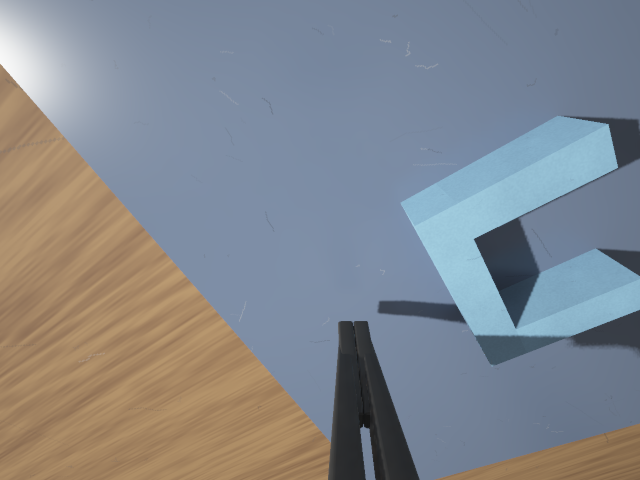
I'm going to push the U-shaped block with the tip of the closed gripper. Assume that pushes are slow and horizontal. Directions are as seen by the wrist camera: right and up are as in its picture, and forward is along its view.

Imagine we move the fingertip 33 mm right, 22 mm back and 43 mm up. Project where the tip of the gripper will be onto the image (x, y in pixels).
[457, 215]

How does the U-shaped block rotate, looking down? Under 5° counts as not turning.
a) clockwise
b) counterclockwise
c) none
a

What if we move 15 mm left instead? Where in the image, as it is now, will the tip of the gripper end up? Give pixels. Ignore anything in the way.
[315, 327]

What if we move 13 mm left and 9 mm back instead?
[320, 333]

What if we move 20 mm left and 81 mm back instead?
[275, 470]
